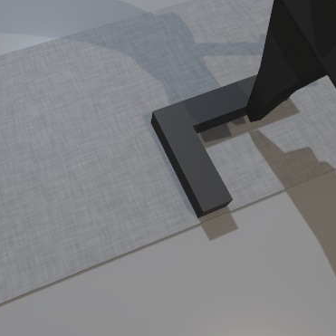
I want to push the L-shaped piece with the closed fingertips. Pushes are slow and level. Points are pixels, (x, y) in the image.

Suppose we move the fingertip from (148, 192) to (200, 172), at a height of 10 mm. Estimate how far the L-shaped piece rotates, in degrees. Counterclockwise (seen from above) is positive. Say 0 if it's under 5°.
8
